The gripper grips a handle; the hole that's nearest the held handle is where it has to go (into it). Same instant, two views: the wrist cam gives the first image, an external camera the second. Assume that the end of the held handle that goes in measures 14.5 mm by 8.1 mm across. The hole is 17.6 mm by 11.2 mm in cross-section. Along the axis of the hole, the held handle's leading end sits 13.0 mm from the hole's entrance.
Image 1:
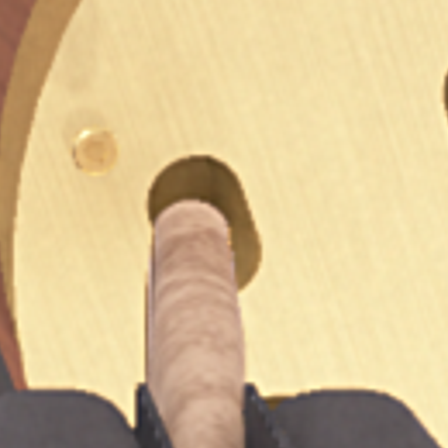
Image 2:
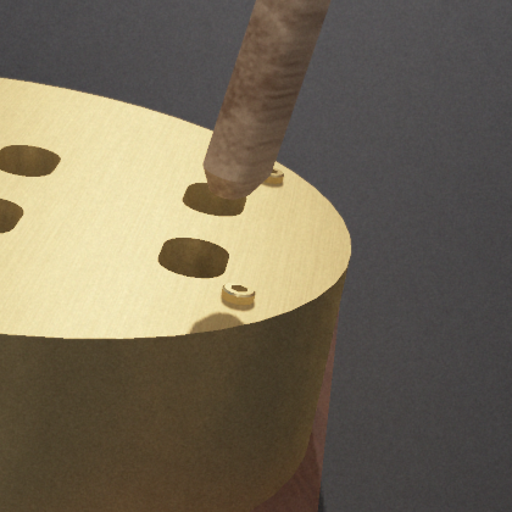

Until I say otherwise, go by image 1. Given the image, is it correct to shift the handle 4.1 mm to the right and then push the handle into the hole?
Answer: Not yet. Tilt the handle's rear end 7 deg to the right and 2 deg toward the top of the picture, pivoting on its leading end. Roll it 26 deg anticlockwise, as seen from its rear end. Then make that move, and slide it straight in.
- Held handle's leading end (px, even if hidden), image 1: [185, 256]
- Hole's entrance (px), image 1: [204, 228]
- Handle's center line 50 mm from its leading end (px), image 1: [198, 422]
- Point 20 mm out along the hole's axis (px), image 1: [234, 272]
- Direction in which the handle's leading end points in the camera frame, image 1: [0.12, -0.37, 0.92]
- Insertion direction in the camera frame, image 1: [0.00, -0.33, 0.94]
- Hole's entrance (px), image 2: [193, 257]
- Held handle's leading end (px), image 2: [229, 191]
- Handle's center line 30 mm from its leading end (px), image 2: [288, 15]
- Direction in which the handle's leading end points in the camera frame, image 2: [-0.31, 0.87, 0.38]
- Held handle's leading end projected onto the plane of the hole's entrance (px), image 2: [215, 265]
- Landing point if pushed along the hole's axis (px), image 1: [168, 229]
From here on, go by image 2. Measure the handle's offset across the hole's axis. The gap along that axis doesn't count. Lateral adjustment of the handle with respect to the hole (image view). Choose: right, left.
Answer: Left
